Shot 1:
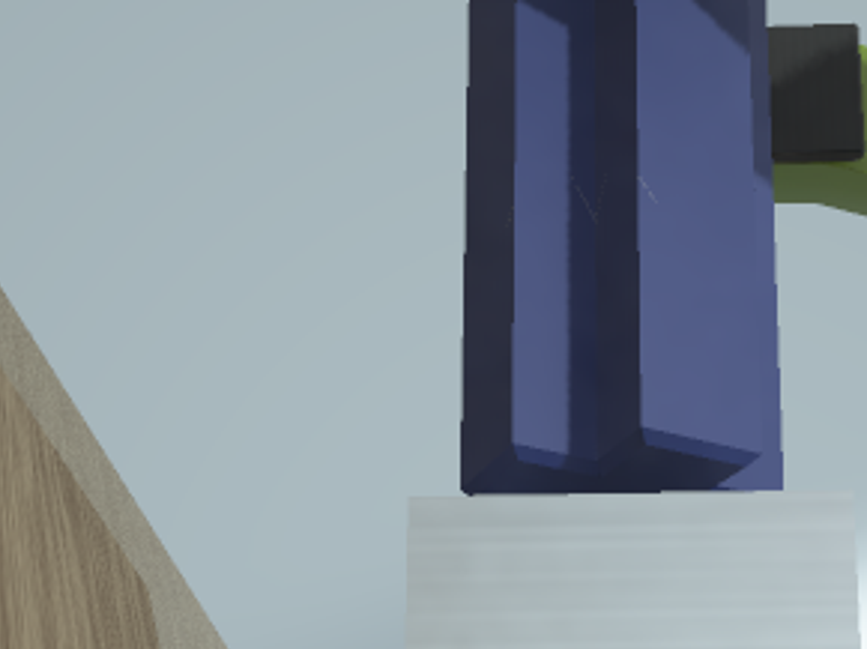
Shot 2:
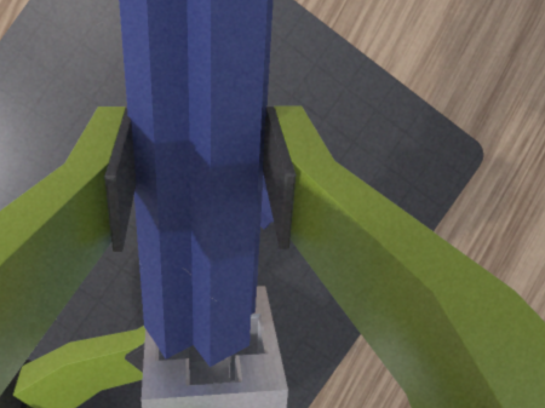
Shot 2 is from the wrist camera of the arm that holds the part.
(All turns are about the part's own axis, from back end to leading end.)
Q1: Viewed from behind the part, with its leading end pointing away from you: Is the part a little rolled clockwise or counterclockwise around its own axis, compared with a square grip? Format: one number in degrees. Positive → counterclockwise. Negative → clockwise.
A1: 32
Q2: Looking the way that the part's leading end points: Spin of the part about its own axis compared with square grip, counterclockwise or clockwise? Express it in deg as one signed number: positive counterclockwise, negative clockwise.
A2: 32
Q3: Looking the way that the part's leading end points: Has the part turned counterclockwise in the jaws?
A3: Yes
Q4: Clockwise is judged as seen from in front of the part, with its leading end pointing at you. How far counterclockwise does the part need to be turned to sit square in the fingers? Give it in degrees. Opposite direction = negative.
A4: 32
